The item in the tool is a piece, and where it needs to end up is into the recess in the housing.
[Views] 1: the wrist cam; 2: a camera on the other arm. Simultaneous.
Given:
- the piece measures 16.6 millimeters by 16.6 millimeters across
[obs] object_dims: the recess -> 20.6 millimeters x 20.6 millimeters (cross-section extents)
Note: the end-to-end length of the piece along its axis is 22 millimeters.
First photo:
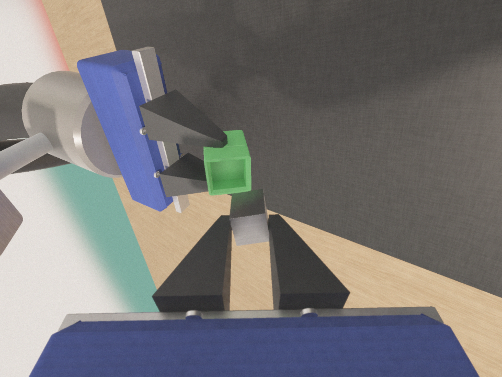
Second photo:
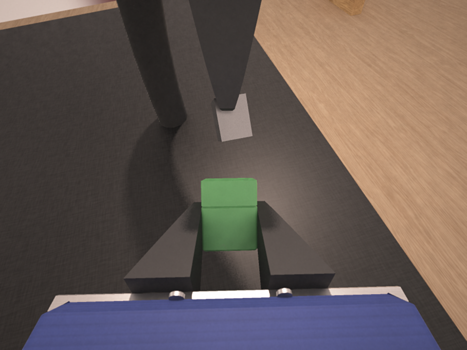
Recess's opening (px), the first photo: [229, 176]
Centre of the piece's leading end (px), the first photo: [250, 204]
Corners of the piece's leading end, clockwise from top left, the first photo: [231, 193], [262, 188], [267, 214], [238, 218]
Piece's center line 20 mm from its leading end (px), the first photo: [250, 227]
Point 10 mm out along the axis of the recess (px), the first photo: [230, 187]
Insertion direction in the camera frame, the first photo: [-0.16, -0.63, 0.76]
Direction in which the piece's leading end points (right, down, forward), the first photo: [-0.01, -0.51, 0.86]
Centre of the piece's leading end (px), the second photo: [234, 138]
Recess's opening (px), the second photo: [228, 179]
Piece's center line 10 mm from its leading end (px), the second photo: [231, 120]
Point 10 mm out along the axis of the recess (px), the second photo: [228, 160]
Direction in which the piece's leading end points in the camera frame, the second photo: [0.17, 0.97, 0.19]
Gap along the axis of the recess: 22.1 mm
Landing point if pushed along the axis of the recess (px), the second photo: [234, 178]
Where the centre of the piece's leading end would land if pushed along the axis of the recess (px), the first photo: [244, 179]
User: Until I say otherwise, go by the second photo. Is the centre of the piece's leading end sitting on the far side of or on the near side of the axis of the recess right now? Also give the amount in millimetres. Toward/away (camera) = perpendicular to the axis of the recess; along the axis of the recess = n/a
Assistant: Far side, 9.2 mm
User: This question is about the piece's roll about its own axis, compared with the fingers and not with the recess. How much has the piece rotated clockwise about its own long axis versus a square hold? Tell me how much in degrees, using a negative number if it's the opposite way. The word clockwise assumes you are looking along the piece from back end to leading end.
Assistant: -10
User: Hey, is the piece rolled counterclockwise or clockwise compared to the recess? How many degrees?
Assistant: Counterclockwise, 9 degrees
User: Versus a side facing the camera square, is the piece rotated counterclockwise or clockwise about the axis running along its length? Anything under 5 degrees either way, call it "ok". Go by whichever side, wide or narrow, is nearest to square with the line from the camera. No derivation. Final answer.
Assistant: Counterclockwise
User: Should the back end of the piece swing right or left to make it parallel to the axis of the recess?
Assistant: Right
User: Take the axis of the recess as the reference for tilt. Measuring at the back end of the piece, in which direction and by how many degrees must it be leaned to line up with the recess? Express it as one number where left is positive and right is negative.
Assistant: -9°
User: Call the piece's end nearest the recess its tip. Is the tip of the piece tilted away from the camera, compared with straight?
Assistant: Yes
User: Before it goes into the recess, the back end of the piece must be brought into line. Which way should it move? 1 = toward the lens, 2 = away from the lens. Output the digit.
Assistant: 2
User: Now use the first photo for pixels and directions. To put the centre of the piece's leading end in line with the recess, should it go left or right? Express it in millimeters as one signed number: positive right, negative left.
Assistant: -8.7
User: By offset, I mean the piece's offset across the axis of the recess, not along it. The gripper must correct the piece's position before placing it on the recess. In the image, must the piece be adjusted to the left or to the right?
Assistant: To the left
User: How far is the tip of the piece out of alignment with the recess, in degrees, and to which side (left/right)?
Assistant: 7 degrees, right
